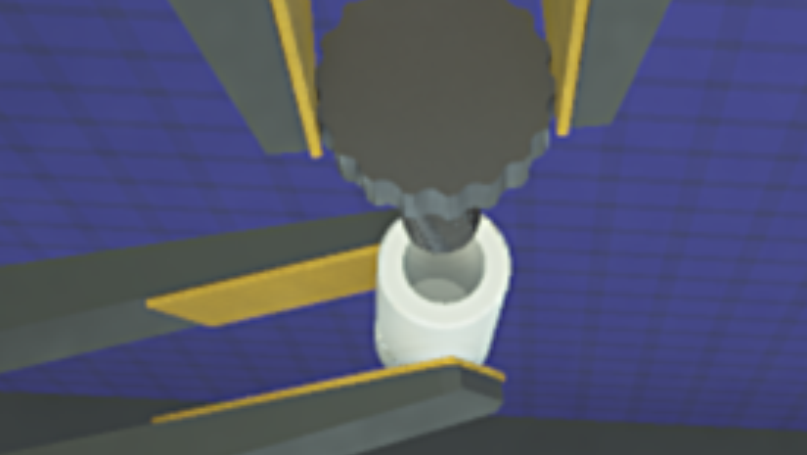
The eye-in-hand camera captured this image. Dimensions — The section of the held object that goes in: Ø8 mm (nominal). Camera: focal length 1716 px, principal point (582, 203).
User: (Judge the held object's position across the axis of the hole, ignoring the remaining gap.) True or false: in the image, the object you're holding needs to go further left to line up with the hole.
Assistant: False

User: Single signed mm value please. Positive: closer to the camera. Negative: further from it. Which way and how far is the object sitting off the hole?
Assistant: -2.2

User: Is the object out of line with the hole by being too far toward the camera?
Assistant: No

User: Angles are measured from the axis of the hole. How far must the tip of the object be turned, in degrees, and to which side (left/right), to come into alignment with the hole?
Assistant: 3 degrees, left

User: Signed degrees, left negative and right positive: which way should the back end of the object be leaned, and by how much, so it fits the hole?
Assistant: +3°
